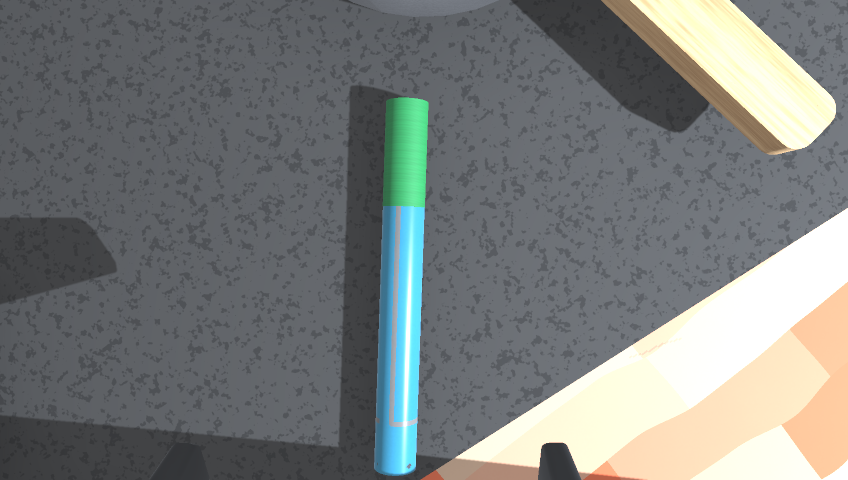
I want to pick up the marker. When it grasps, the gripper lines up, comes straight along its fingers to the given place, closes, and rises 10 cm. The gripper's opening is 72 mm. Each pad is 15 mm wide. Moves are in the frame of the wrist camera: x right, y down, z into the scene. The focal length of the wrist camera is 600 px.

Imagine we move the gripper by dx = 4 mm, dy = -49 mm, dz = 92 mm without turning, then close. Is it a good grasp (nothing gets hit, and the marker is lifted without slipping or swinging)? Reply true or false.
false
